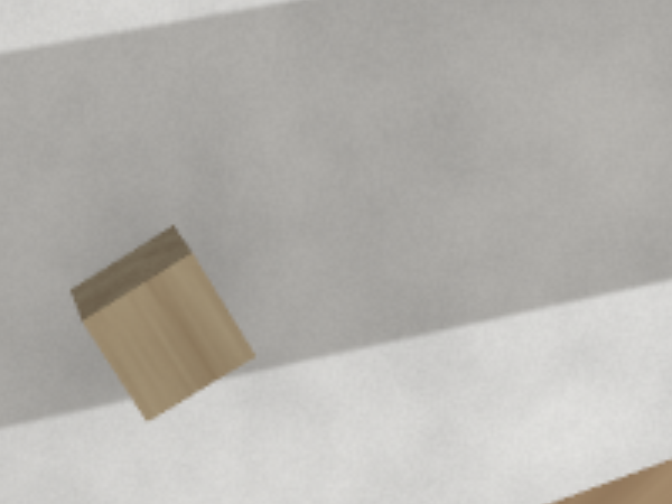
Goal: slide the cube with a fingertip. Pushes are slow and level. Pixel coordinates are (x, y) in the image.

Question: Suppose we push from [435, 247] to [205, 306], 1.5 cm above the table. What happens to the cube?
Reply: It slides along with almost no turn.
